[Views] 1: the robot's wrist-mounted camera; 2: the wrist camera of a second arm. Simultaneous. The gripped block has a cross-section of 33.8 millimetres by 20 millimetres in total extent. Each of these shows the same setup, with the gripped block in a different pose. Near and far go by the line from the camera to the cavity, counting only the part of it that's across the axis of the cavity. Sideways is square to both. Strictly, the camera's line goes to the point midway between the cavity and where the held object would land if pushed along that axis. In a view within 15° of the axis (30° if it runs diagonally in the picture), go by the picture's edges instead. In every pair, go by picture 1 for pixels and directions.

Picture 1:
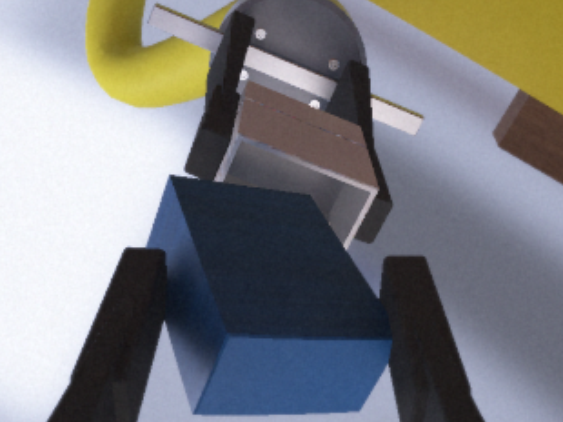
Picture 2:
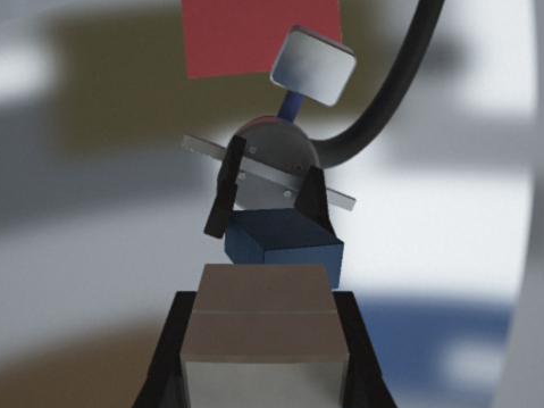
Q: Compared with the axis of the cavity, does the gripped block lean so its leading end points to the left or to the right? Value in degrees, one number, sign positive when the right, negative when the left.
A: -19

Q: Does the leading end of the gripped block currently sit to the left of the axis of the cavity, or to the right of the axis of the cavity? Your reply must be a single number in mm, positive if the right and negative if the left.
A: -14.3

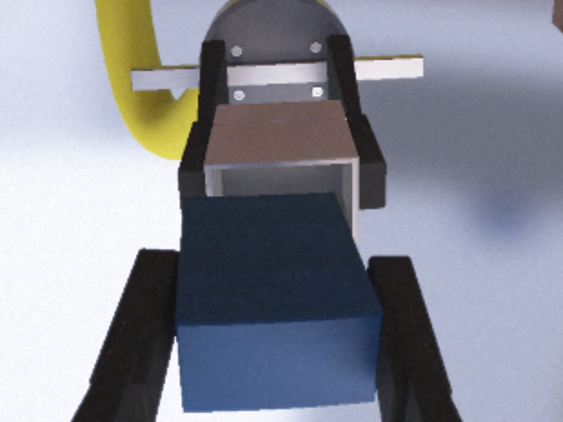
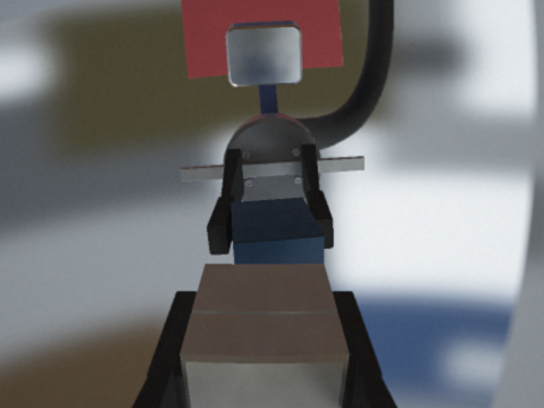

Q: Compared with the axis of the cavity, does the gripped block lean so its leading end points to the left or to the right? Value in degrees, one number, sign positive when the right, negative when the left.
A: -5

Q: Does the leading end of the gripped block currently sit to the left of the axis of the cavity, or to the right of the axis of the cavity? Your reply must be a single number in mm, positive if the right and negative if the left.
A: -5.8

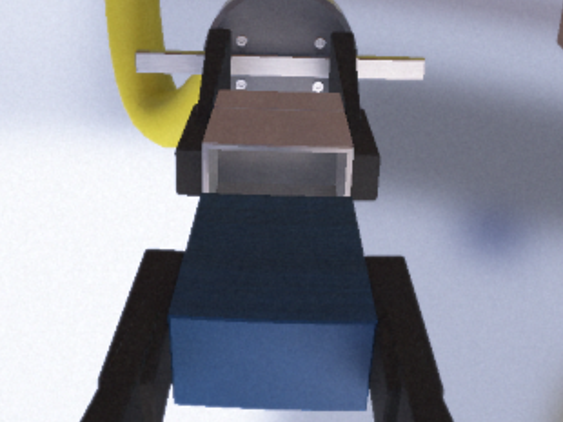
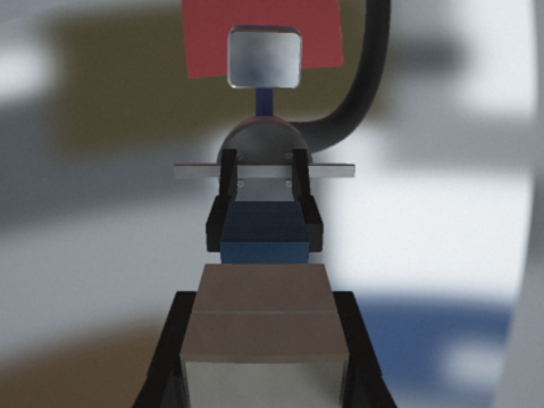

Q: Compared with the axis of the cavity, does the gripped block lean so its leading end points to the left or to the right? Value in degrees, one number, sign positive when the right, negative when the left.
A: 0

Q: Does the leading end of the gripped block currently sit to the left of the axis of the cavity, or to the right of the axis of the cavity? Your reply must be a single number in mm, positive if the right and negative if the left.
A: 0.0

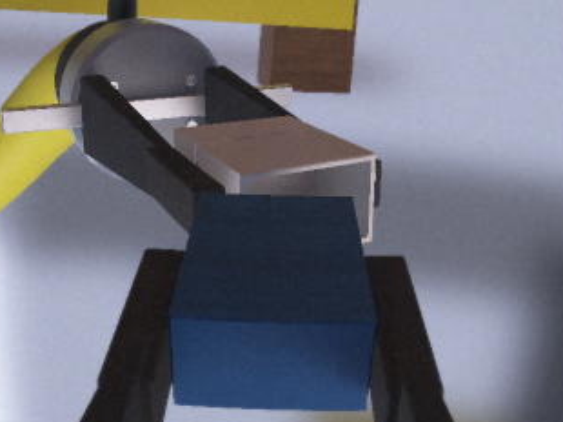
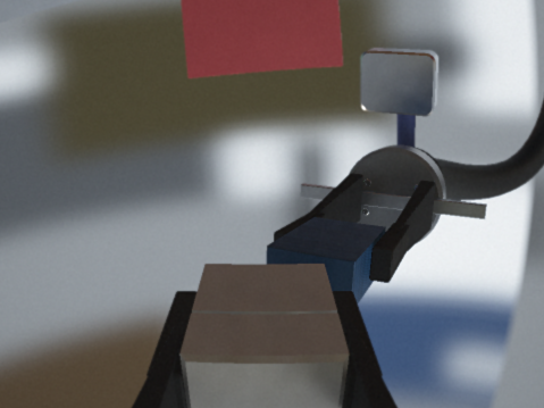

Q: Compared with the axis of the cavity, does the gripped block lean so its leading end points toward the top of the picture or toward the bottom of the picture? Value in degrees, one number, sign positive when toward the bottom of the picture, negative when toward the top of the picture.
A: -22

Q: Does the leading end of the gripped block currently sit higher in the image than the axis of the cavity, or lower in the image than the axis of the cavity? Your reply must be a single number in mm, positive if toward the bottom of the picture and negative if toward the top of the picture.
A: 9.4
